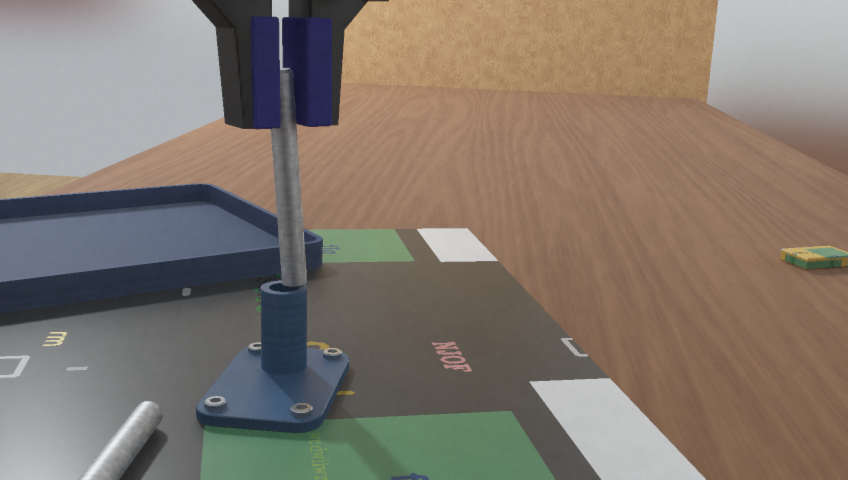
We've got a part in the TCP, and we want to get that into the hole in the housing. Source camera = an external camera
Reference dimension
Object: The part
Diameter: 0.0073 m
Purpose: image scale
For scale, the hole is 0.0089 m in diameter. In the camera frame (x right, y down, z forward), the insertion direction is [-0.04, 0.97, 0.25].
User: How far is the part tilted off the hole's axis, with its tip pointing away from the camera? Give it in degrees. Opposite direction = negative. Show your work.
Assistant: If it were straight, the part would be seen about 73° from end-on
It's seen about 71° from end-on
Its back end leans 73 - 71 = 2° closer to the camera, so its tip points farther from the camera
Final answer: 2

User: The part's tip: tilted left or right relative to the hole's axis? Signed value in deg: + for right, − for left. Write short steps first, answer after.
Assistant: Tip at (294, 285)
50 mm back along its center line: (282, 117)
If it were straight, that would be at (295, 116)
The difference has a component of 12.4 px left
At about 3.59 px/mm, that's 12.4 / 3.59 = 3.5 mm
Its back end leans asin(3.5 / 50) = 4° that way, so its tip points right
Final answer: 4

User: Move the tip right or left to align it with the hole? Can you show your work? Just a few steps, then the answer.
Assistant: Tip at (294, 285), hole at (284, 287)
Gap along the axis ≈ 0.4 mm
Pushed straight in, it lands at (294, 286)
Its miss has a component of 10.7 px right
Scale that way ≈ 3.42 px/mm
Offset = 10.7 / 3.42 = 3.1 mm
Final answer: left

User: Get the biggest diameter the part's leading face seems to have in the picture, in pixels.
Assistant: 19 px

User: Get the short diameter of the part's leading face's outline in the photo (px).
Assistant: 6 px

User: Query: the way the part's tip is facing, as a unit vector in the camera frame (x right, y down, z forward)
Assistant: [0.03, 0.96, 0.29]

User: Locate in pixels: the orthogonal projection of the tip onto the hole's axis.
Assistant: (284, 286)
